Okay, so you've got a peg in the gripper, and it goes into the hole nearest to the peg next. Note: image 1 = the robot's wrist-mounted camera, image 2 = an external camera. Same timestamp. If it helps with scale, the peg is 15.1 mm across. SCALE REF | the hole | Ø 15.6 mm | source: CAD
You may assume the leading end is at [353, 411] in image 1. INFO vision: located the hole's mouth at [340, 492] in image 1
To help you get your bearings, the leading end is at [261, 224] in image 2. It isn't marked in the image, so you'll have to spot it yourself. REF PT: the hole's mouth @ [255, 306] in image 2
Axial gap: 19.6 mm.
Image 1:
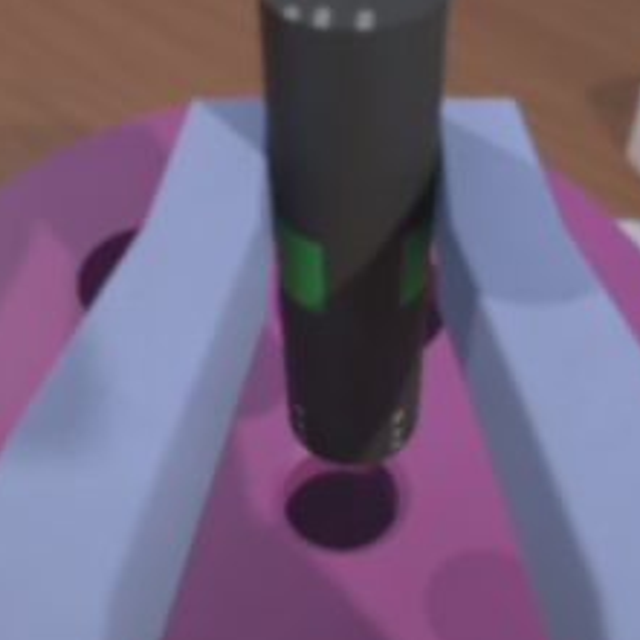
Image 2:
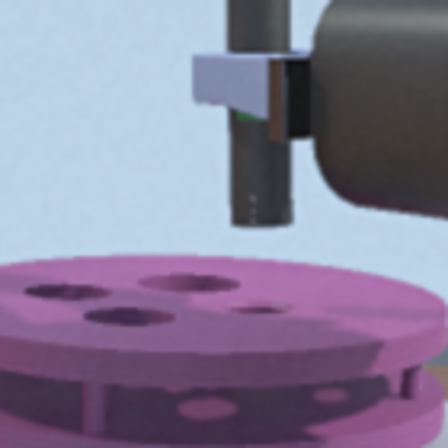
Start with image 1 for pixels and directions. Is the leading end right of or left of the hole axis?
right
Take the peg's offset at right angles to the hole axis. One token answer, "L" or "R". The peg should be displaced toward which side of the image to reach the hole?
L
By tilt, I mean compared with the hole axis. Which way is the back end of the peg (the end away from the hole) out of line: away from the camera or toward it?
Away from the camera
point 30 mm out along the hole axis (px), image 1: [345, 357]
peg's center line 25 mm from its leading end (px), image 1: [353, 259]
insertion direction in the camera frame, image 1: [-0.03, 0.69, 0.72]
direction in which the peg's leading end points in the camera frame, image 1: [0.00, 0.73, 0.69]
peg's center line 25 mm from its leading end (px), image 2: [259, 118]
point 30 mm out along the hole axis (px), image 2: [259, 180]
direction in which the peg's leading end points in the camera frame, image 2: [0.02, 0.98, 0.19]
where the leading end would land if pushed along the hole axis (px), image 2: [259, 306]
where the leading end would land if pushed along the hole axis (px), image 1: [349, 492]
